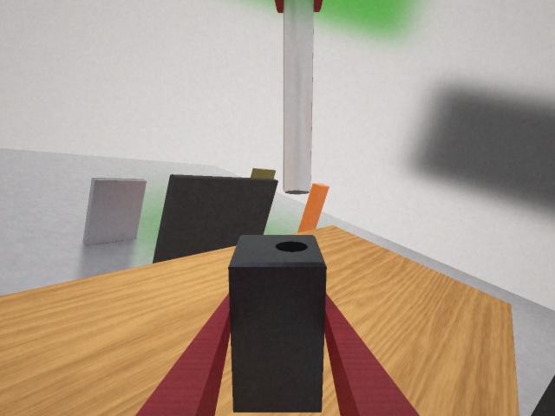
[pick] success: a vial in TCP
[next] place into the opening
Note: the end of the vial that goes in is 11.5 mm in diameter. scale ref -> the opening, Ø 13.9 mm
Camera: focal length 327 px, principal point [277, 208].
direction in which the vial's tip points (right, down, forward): [0.00, 0.98, 0.21]
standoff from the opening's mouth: 23 mm
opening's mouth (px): [291, 246]
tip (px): [297, 192]
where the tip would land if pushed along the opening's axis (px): [296, 245]
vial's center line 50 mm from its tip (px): [298, 64]
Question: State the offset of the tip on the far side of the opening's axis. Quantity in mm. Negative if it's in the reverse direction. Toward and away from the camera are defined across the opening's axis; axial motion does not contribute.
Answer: 2
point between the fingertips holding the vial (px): [298, 9]
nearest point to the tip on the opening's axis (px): [292, 192]
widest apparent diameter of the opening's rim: 32 px
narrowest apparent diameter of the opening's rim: 11 px
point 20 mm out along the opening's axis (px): [291, 200]
